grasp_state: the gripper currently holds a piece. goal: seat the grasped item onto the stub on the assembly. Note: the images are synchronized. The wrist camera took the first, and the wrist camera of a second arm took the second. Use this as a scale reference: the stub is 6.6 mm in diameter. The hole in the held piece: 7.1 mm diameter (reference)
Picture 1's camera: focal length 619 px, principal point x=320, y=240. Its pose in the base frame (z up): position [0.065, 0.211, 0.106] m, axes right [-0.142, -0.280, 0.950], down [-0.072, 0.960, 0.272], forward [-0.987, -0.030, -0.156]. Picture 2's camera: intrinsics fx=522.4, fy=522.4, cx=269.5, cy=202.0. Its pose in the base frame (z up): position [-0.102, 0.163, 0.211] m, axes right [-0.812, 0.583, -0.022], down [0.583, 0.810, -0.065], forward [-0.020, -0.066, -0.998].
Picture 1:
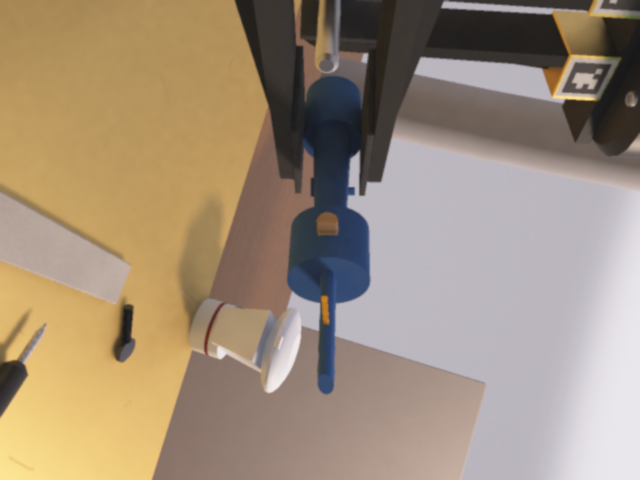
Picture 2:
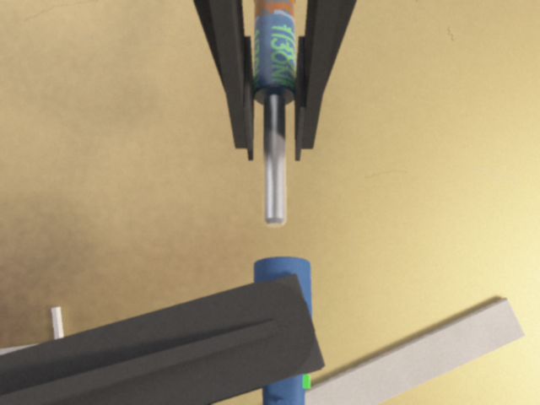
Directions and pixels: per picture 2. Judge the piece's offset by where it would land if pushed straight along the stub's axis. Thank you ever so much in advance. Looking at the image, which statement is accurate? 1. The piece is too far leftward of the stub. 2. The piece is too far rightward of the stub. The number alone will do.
2
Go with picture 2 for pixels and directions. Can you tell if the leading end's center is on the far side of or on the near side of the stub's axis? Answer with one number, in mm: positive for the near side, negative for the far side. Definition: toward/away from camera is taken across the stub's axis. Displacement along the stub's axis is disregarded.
2.4
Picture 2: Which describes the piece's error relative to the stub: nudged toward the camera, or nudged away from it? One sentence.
It's nudged toward the camera.
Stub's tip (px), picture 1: x=326, y=65
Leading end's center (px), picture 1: x=333, y=97
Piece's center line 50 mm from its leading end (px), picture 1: x=329, y=245
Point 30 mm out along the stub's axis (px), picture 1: x=322, y=139
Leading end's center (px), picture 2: x=282, y=263
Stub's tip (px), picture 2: x=274, y=225
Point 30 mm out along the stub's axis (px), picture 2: x=274, y=338
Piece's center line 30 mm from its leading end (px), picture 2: x=283, y=384
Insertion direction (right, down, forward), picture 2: [0.00, -0.94, 0.33]
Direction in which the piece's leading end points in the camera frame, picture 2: [0.00, -0.94, 0.34]
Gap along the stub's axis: 11.1 mm
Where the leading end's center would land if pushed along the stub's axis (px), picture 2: x=281, y=222
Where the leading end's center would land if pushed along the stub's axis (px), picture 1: x=334, y=72
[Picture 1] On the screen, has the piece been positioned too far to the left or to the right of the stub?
It has been positioned too far to the right.
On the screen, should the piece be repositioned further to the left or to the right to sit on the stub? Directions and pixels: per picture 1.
It should be repositioned further to the left.
